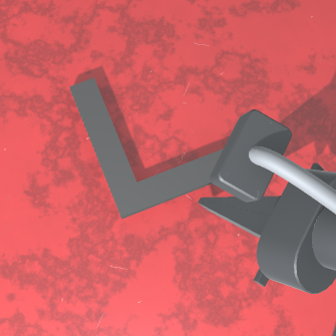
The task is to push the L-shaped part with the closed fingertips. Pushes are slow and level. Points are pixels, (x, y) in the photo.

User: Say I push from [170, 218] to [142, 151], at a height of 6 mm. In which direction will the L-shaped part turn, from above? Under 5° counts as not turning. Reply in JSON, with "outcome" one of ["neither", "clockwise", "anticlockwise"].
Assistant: {"outcome": "neither"}

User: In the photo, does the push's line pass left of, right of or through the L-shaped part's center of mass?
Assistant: Through it

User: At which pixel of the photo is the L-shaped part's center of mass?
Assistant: [143, 159]
